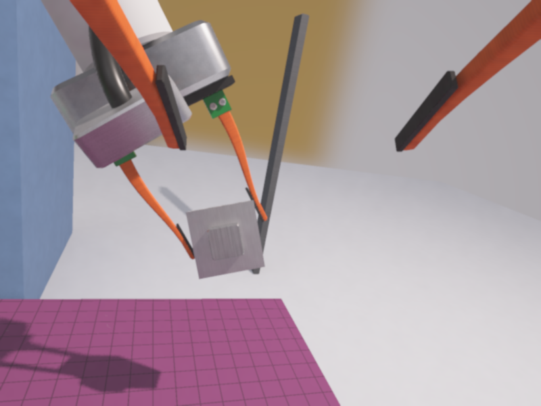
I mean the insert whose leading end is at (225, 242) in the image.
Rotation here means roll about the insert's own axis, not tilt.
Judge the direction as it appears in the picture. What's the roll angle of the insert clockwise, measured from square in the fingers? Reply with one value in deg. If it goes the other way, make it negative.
17
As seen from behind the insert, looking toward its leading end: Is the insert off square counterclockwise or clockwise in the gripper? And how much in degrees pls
17° counterclockwise
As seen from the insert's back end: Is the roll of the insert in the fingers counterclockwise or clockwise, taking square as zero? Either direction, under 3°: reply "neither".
counterclockwise
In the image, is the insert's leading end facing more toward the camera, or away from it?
toward
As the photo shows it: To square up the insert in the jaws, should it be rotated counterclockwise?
yes
